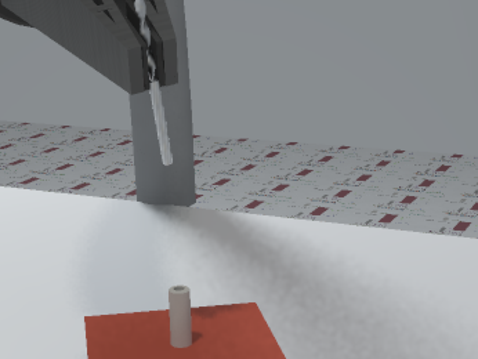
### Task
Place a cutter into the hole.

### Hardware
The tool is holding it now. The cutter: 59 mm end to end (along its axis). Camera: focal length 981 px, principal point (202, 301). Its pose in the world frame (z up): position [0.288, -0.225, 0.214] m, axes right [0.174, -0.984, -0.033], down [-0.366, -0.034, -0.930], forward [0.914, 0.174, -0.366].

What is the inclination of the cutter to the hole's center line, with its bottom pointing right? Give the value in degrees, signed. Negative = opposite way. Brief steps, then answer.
Bottom at (168, 163)
30 mm back along its center line: (151, 68)
If it were straight, that would be at (163, 65)
The difference has a component of 12.3 px left
At about 3.34 px/mm, that's 12.3 / 3.34 = 3.7 mm
Its back end leans asin(3.7 / 30) = 7° that way, so its bottom points right
Answer: 7
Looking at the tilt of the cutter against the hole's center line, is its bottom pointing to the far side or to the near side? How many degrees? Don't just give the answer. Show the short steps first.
If it were straight, the cutter would be seen about 77° from end-on
It's seen about 71° from end-on
Its back end leans 77 - 71 = 6° to the near side, so its bottom points to the far side
Answer: 6° to the far side
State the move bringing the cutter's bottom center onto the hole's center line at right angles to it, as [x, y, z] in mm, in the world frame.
[-1.2, -2.0, 0.0]
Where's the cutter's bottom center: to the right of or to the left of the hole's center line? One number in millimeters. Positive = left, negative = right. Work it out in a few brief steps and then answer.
Bottom at (168, 163), hole at (179, 288)
Gap along the axis ≈ 41.3 mm
Pushed straight in, it lands at (173, 287)
Its miss has a component of 5.2 px left
Scale that way ≈ 3.06 px/mm
Offset = 5.2 / 3.06 = 1.7 mm
Answer: 1.7
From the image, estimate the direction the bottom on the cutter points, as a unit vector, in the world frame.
[0.12, -0.10, -0.99]
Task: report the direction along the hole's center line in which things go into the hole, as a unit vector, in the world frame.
[0.00, 0.00, -1.00]
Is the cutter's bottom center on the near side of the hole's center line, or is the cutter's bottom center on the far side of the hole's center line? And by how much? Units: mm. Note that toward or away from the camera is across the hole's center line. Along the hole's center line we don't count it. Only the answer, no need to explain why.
1.6 mm to the far side
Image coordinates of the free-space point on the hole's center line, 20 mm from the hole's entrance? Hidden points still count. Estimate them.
(176, 229)
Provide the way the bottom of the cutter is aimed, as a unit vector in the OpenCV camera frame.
[0.15, 0.88, 0.46]
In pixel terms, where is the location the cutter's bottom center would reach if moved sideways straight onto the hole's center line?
(173, 164)
